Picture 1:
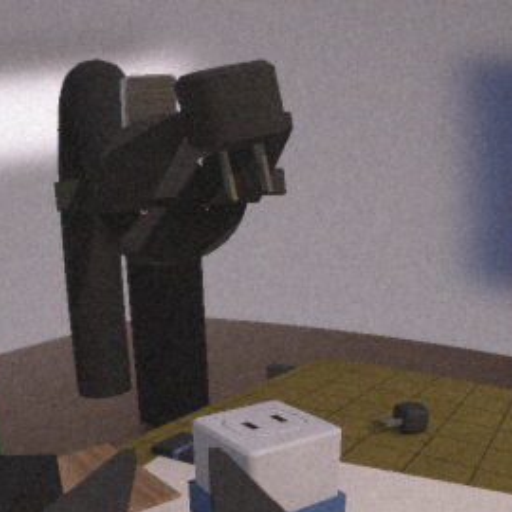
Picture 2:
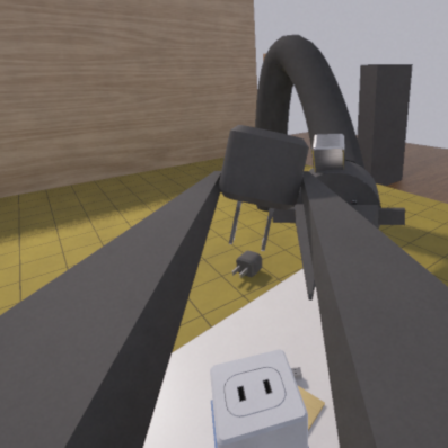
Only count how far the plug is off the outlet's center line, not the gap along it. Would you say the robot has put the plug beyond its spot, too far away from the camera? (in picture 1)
Yes
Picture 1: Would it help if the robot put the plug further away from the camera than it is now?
No
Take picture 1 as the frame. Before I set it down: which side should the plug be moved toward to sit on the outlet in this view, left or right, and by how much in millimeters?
Right, 3 millimeters
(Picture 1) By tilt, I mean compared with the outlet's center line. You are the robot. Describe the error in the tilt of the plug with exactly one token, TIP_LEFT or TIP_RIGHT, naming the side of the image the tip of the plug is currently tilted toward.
TIP_RIGHT
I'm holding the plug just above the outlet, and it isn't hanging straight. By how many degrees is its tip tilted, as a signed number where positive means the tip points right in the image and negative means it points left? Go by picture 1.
9°
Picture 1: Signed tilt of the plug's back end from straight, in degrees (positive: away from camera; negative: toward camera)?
-17°
